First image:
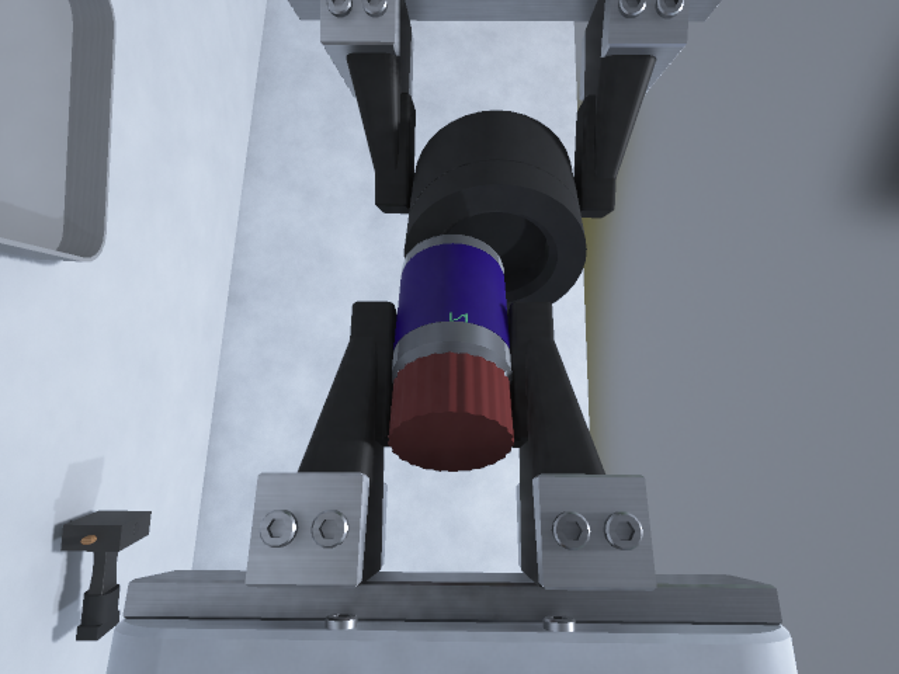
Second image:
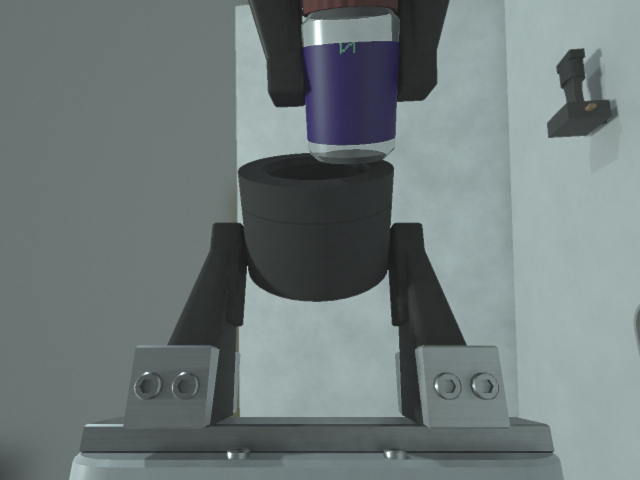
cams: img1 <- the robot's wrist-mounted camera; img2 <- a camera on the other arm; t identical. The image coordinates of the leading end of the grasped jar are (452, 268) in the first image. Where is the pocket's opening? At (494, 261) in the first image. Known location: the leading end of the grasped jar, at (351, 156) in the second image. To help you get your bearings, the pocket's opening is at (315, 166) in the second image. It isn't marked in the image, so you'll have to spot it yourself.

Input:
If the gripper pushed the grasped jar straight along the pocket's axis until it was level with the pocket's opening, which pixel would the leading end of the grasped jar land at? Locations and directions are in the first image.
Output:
(453, 260)
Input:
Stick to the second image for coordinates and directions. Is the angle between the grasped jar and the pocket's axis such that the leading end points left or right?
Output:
right
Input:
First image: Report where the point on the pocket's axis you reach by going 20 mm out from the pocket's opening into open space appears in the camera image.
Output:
(495, 326)
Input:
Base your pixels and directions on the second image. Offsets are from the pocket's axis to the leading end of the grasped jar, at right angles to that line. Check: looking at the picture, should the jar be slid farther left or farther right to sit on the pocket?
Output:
Farther left
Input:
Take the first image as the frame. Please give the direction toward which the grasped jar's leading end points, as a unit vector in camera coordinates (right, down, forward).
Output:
[0.01, -0.77, 0.64]
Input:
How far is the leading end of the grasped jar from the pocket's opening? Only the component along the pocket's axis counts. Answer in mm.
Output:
2.8 mm
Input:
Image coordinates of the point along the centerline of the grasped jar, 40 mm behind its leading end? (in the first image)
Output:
(451, 418)
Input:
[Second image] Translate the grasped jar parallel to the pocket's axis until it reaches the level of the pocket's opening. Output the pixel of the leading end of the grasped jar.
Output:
(351, 166)
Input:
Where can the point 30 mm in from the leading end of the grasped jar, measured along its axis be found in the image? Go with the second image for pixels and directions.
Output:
(349, 29)
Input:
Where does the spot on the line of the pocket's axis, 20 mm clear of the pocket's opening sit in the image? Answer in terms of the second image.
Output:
(314, 88)
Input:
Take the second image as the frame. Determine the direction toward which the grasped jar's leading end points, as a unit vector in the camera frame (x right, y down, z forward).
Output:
[0.05, 0.91, 0.41]
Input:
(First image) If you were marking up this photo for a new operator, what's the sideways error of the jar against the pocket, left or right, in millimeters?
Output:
Left, 9.6 mm
